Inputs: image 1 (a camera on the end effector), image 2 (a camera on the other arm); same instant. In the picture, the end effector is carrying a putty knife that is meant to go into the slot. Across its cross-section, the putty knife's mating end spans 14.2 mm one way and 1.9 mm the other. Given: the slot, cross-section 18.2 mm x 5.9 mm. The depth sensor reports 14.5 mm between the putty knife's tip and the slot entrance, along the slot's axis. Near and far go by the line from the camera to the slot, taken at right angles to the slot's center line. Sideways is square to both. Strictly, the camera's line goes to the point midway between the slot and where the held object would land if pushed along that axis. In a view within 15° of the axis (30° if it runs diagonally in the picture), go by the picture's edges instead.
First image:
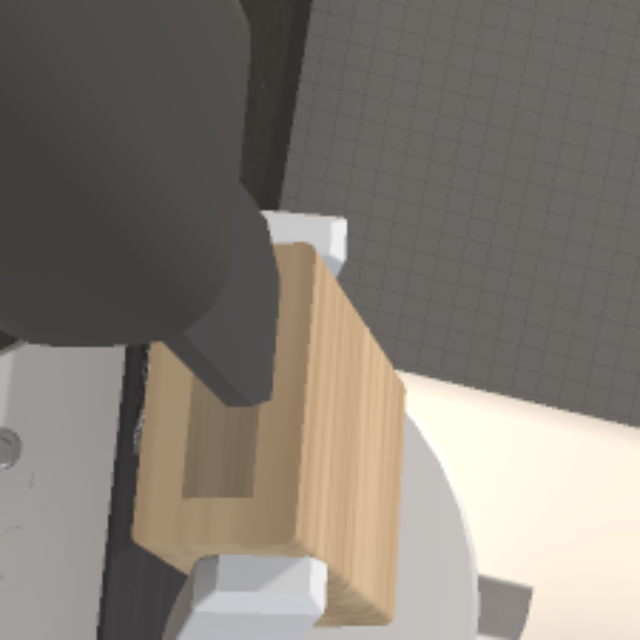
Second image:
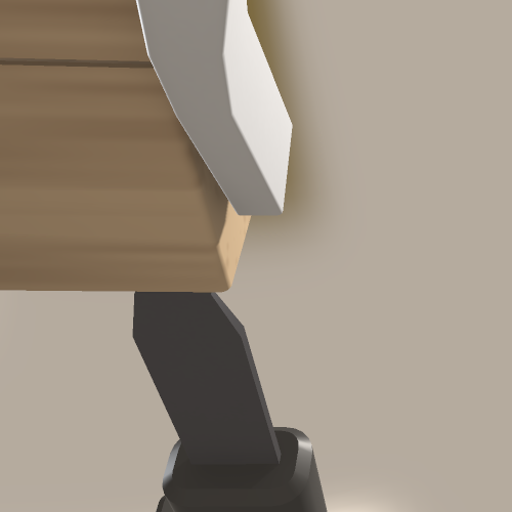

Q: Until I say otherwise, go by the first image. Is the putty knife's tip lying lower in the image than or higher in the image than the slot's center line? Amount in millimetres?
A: 0.4 mm higher
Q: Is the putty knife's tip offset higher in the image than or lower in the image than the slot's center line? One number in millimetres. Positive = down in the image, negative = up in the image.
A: -0.4
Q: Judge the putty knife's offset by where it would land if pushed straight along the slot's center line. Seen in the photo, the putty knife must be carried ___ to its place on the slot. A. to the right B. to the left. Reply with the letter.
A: B
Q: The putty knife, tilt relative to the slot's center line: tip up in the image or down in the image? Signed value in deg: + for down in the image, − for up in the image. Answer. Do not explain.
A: 0
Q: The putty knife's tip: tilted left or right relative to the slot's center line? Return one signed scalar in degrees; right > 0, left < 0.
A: 0
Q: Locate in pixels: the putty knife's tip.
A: (270, 340)
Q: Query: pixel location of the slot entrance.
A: (226, 389)
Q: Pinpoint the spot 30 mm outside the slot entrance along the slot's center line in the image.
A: (127, 289)
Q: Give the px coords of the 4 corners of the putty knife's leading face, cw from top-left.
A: (268, 281), (280, 281), (271, 399), (259, 400)
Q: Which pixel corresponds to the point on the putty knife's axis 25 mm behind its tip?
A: (191, 243)
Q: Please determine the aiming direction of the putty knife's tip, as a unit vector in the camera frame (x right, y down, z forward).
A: [-0.02, 0.39, 0.92]
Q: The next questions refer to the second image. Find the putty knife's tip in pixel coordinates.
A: (173, 291)
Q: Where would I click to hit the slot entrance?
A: (120, 245)
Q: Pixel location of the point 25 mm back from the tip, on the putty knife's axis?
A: (215, 403)
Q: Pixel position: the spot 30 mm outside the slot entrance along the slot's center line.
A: (187, 405)
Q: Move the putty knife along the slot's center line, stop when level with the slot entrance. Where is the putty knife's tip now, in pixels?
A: (141, 203)
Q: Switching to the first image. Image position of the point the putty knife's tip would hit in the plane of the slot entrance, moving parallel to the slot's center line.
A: (307, 384)
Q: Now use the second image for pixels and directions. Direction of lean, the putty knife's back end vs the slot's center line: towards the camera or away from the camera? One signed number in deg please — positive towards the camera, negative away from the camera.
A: 0
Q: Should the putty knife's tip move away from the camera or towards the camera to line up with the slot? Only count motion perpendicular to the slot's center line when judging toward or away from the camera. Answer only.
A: towards
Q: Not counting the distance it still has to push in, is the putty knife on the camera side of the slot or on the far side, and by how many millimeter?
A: On the far side, 5.8 mm.
